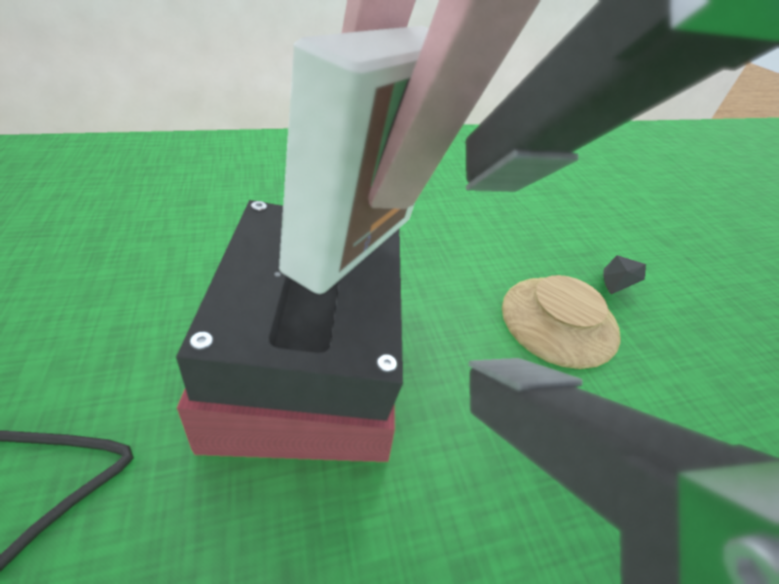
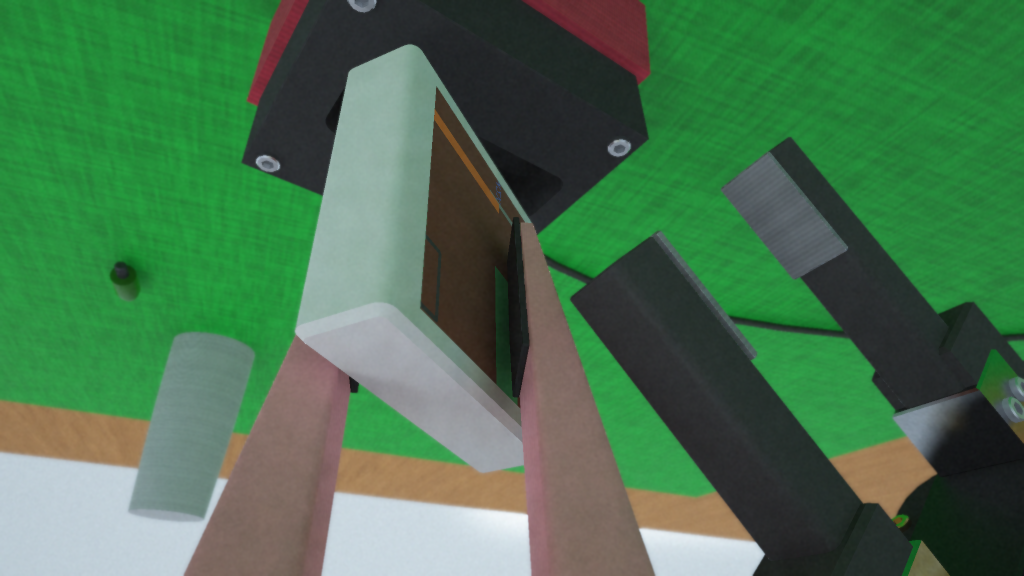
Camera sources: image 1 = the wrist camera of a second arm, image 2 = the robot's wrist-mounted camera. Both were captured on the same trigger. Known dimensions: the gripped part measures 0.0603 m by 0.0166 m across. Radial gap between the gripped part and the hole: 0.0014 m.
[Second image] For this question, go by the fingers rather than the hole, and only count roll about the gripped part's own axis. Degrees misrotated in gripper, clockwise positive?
-30.8°
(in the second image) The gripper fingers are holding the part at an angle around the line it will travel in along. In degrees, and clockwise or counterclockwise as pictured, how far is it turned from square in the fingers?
30.8 degrees, counterclockwise
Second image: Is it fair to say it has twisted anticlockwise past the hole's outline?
No
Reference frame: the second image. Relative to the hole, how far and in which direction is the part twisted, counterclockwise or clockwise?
It's twisted 29.9° clockwise.
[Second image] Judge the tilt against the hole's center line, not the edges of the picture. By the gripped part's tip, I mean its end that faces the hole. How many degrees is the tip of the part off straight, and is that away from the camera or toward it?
2.3°, away from the camera
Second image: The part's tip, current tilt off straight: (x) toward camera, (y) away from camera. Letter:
y
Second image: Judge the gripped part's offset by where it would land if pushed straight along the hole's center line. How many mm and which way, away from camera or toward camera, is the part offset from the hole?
13.8 mm toward the camera.
